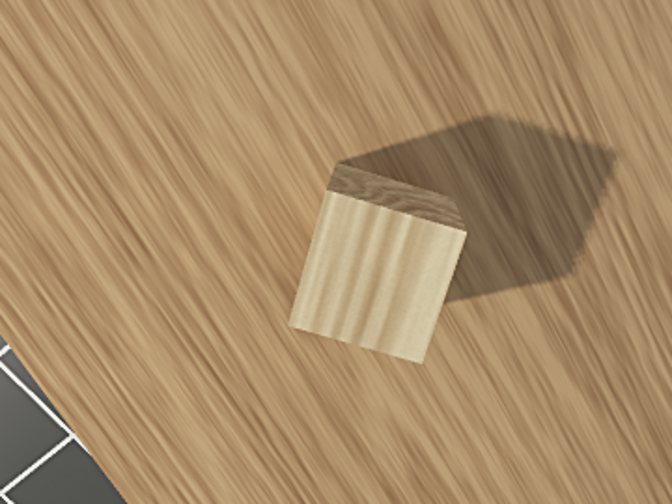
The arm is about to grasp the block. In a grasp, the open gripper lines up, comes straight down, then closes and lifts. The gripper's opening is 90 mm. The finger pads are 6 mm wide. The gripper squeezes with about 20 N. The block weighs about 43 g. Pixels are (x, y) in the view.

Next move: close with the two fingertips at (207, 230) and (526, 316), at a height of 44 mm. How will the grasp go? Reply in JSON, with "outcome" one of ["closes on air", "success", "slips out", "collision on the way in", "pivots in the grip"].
{"outcome": "success"}
